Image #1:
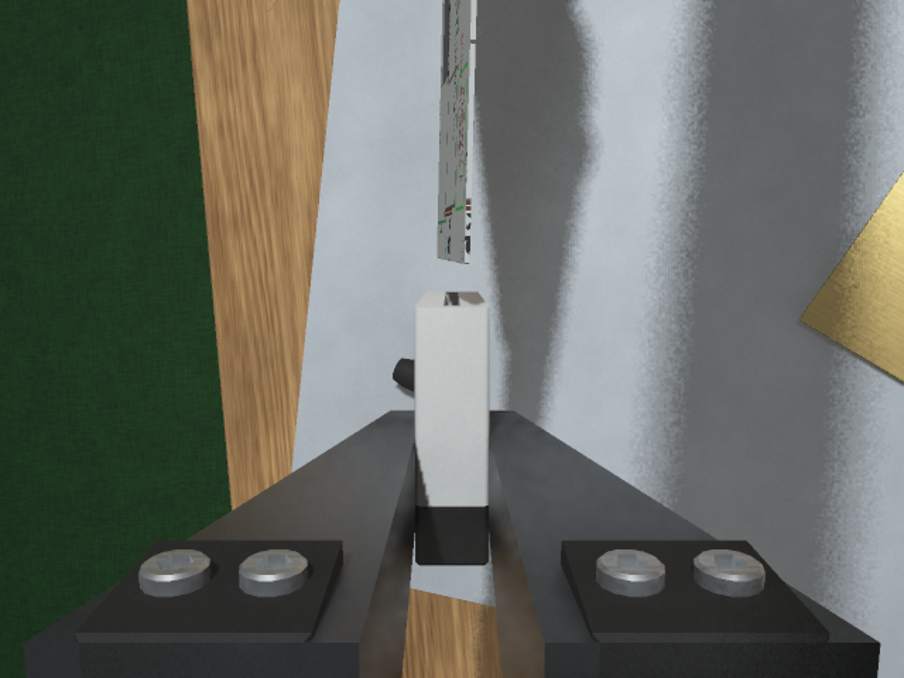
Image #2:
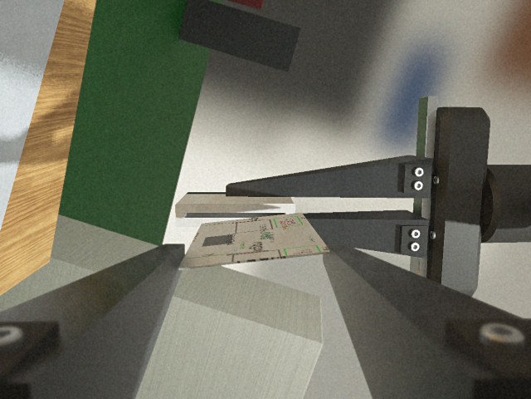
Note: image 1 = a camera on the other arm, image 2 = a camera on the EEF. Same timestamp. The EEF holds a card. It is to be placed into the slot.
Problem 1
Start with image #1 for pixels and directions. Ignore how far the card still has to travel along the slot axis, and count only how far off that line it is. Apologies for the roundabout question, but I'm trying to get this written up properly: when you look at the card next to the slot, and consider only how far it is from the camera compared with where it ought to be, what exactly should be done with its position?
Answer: Move it farther from the camera
